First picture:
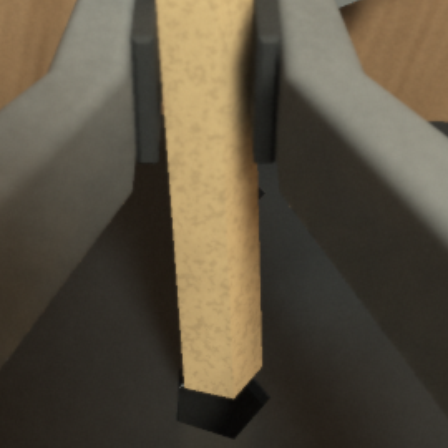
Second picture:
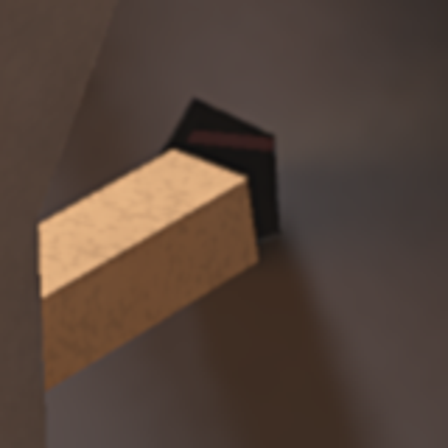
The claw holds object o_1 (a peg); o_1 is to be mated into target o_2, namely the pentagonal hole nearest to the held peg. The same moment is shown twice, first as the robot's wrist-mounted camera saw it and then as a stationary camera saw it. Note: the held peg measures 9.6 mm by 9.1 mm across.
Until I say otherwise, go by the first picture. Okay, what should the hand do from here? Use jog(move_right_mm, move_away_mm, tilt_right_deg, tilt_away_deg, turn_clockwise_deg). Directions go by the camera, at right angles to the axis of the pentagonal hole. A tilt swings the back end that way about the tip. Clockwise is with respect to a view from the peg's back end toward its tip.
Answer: jog(-0.1, -2.1, 3, -6, 2)
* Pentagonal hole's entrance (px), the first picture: (218, 395)
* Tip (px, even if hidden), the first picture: (219, 372)
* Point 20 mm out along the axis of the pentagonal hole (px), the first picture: (220, 274)
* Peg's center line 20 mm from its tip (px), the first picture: (213, 237)
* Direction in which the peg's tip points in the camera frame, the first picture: [0.04, 0.89, 0.45]
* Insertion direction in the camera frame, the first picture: [0.00, 0.84, 0.54]
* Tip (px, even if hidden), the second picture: (207, 214)
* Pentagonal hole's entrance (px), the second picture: (219, 179)
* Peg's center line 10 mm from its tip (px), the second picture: (126, 261)
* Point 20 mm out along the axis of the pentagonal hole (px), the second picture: (38, 245)
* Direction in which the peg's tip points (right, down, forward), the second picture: [0.64, -0.34, 0.69]
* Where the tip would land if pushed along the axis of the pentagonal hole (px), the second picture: (220, 209)
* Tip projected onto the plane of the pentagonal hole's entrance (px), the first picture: (219, 380)
